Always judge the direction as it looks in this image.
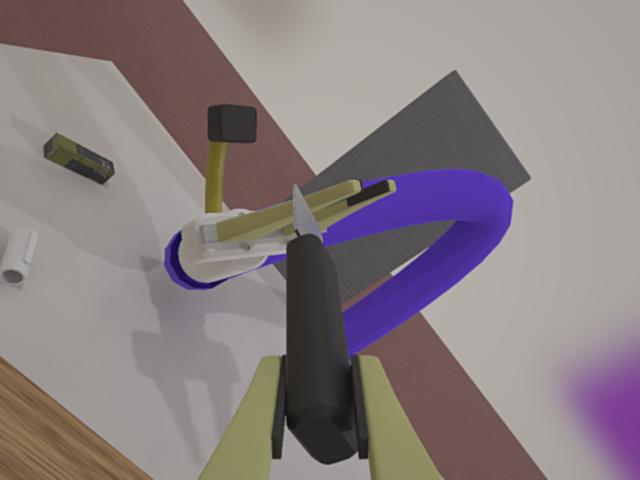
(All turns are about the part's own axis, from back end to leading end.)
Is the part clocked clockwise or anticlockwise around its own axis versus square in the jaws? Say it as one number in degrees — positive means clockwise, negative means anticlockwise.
-24.8
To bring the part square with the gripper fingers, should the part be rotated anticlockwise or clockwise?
Clockwise
